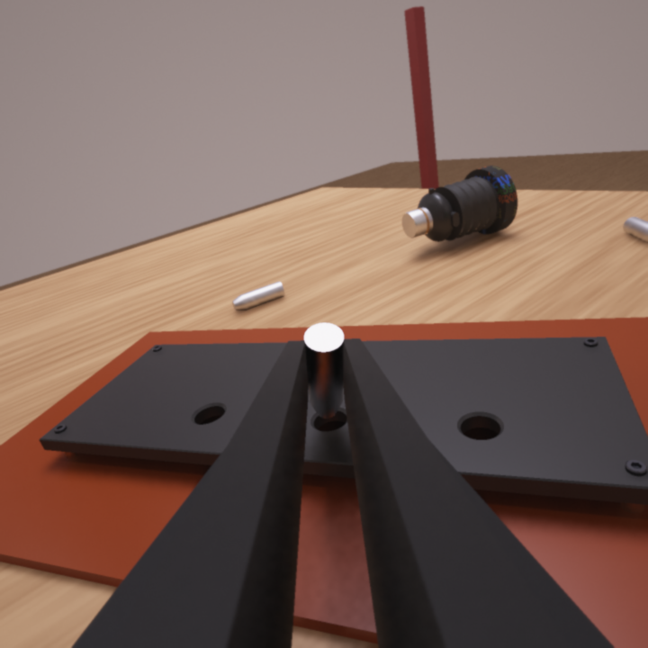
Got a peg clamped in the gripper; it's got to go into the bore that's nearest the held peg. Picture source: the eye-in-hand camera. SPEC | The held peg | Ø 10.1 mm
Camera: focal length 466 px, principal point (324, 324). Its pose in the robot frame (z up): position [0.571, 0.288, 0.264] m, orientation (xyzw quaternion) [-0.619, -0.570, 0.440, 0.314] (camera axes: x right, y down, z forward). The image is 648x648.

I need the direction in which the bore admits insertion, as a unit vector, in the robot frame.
[0.00, 0.00, -1.00]

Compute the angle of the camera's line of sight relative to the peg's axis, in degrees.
35

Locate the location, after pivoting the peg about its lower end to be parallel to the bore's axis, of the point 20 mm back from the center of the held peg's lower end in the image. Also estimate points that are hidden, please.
(313, 353)

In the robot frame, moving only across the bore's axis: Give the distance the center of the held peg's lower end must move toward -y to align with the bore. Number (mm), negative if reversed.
0

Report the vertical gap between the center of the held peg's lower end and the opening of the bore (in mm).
6

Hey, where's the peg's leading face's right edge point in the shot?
(336, 408)

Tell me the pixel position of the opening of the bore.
(329, 418)

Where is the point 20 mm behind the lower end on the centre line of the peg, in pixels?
(325, 367)

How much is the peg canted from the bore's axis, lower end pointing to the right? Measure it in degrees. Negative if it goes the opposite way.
-6

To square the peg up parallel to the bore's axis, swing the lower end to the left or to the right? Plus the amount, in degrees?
6° right

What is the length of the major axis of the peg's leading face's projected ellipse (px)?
20

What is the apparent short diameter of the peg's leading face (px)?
17

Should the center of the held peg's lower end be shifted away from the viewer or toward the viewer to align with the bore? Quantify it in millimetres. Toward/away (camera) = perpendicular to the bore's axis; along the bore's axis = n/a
3 mm away

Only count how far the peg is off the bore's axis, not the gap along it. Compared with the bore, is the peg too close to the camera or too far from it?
Too close

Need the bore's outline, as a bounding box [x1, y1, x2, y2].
[313, 408, 346, 429]

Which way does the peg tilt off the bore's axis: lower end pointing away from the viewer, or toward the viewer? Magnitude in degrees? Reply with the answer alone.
20° away

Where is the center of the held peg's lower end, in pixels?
(326, 409)

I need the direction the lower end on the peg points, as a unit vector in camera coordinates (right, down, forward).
[0.02, 0.72, 0.70]

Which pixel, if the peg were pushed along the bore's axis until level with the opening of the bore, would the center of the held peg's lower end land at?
(329, 424)
